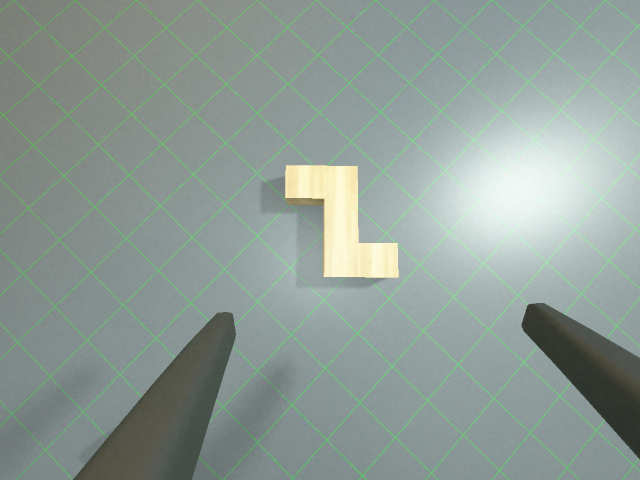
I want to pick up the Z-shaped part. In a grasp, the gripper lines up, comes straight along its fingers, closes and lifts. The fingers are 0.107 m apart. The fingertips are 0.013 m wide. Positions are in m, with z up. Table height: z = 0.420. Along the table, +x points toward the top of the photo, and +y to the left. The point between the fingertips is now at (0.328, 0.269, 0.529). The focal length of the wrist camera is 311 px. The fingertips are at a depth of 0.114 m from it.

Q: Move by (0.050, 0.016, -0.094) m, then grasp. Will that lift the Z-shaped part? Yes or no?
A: Yes
